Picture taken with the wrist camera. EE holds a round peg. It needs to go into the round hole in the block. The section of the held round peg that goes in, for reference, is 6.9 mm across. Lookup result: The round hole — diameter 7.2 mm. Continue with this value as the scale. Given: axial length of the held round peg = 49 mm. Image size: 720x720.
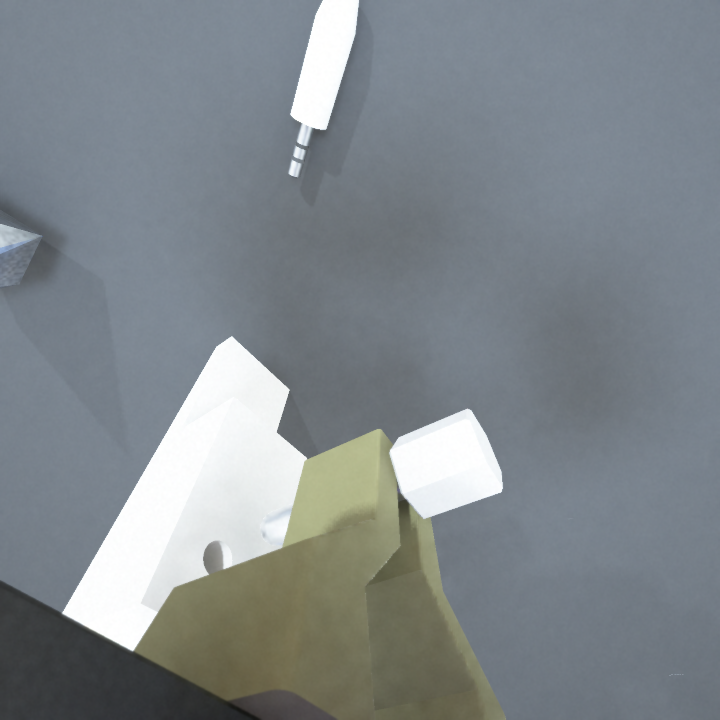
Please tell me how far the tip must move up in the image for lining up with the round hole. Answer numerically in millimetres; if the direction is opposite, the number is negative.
-1.4
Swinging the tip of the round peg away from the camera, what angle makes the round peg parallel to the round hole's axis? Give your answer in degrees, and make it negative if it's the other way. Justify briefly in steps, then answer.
If it were straight, the round peg would be seen about 46° from end-on
It's seen about 53° from end-on
Its back end leans 53 - 46 = 7° farther from the camera, so its tip points closer to the camera
Answer: +7
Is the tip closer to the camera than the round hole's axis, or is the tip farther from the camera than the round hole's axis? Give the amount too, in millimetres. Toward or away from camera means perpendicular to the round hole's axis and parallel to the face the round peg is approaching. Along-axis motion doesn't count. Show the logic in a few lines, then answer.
Tip at (264, 532), round hole at (218, 558)
Gap along the axis ≈ 7.9 mm
Pushed straight in, it lands at (238, 542)
Its miss has a component of 24.3 px farther from the camera
Scale that way ≈ 3.91 px/mm
Offset = 24.3 / 3.91 = 6.2 mm
Answer: 6.2 mm farther
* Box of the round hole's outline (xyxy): [203, 540, 232, 578]
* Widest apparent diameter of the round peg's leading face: 16 px
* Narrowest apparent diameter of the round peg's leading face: 9 px
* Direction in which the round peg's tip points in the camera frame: [-0.85, 0.42, 0.31]
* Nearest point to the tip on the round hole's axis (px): (244, 548)
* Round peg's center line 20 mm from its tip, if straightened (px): (338, 502)
